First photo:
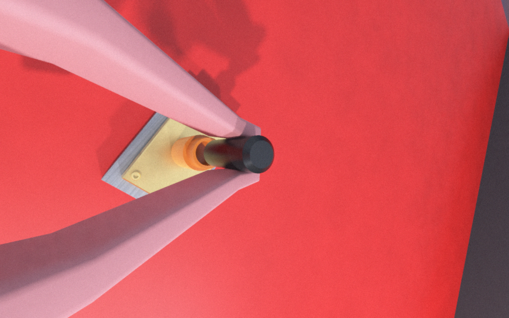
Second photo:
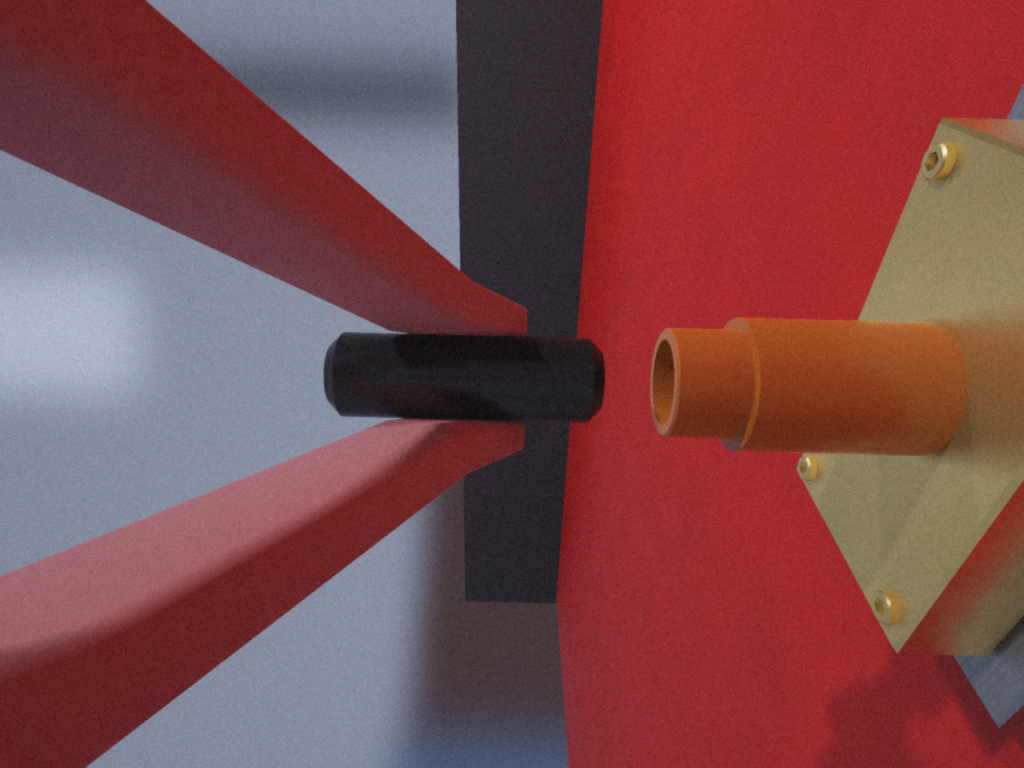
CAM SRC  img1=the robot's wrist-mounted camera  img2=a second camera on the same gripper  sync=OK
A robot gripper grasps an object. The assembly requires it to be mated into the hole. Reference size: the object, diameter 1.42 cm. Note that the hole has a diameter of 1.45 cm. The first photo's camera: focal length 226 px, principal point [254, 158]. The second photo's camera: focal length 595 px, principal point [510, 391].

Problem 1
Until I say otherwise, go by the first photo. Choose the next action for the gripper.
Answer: It's lined up and straight, so guide it straight in.
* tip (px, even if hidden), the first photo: [215, 153]
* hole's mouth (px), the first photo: [208, 153]
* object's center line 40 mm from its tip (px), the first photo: [254, 154]
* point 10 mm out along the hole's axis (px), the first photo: [214, 153]
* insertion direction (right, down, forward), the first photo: [-0.53, -0.03, 0.85]
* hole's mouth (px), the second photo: [662, 382]
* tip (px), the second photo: [599, 381]
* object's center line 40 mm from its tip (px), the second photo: [361, 374]
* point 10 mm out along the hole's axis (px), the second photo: [603, 381]
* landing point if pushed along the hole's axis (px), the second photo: [662, 382]
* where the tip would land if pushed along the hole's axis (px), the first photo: [208, 153]
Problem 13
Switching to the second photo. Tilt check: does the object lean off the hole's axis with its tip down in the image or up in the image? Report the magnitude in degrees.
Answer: 0.0 deg
